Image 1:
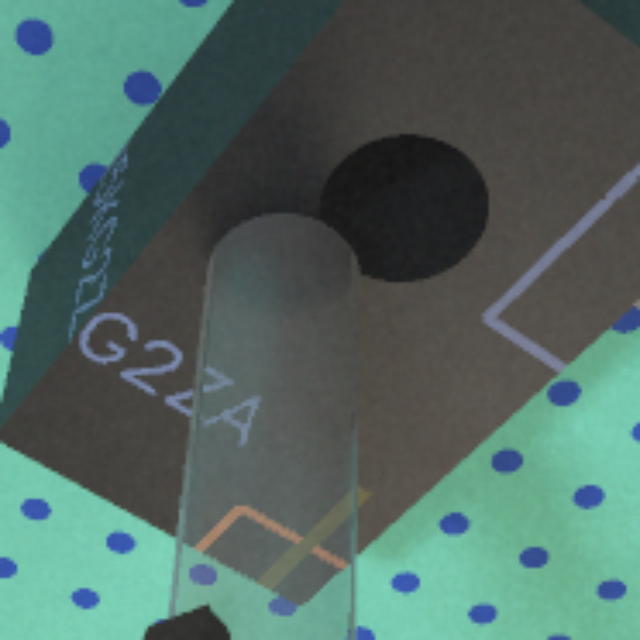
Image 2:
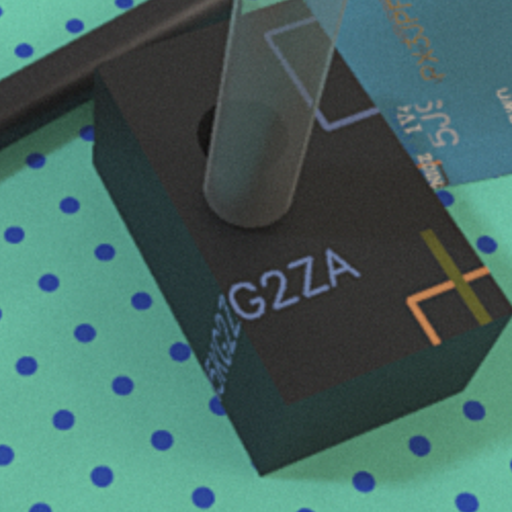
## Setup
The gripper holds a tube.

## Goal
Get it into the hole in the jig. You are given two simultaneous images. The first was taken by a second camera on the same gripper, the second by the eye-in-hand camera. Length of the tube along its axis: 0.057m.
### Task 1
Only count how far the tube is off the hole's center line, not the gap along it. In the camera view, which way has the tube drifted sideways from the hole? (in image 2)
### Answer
To the right
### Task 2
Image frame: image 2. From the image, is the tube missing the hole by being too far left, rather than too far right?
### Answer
No
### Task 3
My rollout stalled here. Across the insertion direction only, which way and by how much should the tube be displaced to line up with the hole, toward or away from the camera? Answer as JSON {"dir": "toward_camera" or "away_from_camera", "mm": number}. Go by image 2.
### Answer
{"dir": "away_from_camera", "mm": 11.3}
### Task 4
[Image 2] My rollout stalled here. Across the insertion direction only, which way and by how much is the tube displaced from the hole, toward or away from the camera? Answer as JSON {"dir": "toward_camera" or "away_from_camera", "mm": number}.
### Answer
{"dir": "toward_camera", "mm": 11.3}
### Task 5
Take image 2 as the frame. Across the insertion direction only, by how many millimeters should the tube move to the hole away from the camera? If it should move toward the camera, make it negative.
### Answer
+11.3 mm
